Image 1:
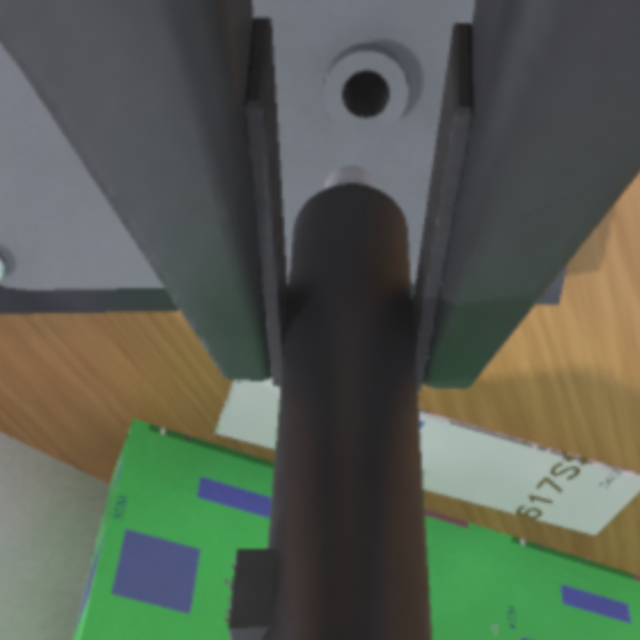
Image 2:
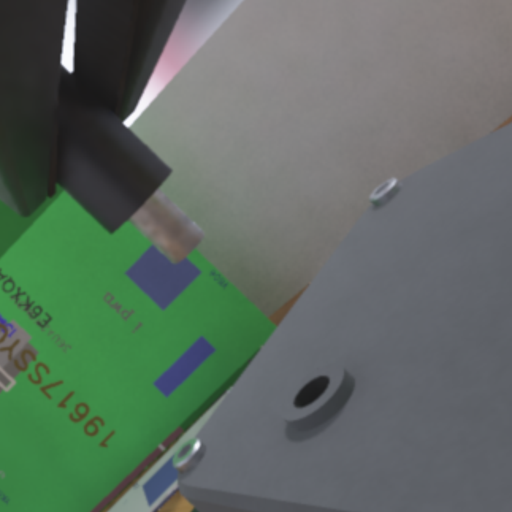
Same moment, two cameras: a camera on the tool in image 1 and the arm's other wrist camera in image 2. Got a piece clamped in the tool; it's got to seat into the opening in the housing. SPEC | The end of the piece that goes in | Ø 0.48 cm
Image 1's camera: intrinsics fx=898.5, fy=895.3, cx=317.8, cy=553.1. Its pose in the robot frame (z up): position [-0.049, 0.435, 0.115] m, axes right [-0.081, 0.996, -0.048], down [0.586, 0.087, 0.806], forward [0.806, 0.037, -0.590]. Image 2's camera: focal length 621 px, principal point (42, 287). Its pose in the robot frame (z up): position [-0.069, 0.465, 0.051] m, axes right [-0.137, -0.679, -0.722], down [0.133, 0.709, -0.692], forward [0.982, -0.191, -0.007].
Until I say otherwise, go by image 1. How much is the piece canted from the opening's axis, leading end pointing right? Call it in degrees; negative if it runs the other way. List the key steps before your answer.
Leading end at (350, 189)
30 mm back along its center line: (348, 426)
If it were straight, that would be at (339, 435)
The difference has a component of 8.9 px right
At about 14.65 px/mm, that's 8.9 / 14.65 = 0.6 mm
Its rear end leans asin(0.6 / 30) = 1° that way, so its leading end points left
Final answer: -1
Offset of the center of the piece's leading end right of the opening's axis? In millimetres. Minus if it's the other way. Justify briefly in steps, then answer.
Leading end at (350, 189), opening at (365, 94)
Gap along the axis ≈ 21.5 mm
Pushed straight in, it lands at (356, 71)
Its miss has a component of 10.3 px left
Scale that way ≈ 9.65 px/mm
Offset = 10.3 / 9.65 = 1.1 mm
Final answer: -1.1
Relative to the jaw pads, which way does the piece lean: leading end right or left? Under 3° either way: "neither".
neither
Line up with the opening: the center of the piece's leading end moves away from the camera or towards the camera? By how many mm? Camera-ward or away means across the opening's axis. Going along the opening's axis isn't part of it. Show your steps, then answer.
Image 1: leading end at (350, 189), opening at (365, 94)
Image 2: leading end at (189, 248), opening at (311, 391)
Let g be the gap along the axis, d the offset away from image 1's camera, and s the offset to the right in image 1
s ≈ -1.1 mm
In image 1 it looks 7.5 mm out along the axis: 0.45 g + 0.89 d + 0.01 s = 7.5
In image 2 it looks 19.1 mm out along the axis: 0.92 g + 0.36 d - 0.17 s = 19.1
Solving: g = 21.5 mm, d = -2.4 mm
Final answer: Away, 2.4 mm
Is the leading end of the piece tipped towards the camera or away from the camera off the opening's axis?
Away
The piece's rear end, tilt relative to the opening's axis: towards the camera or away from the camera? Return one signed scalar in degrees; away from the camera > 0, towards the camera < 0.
-2
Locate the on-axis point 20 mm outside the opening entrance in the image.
(362, 204)
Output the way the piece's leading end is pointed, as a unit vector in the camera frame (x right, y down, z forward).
[0.03, -0.79, 0.62]
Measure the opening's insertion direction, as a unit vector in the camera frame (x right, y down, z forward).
[0.05, -0.81, 0.59]
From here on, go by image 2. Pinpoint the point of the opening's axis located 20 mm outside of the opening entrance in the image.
(184, 269)
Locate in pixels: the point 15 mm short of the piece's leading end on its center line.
(90, 154)
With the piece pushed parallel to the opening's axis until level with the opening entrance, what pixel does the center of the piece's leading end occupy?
(329, 383)
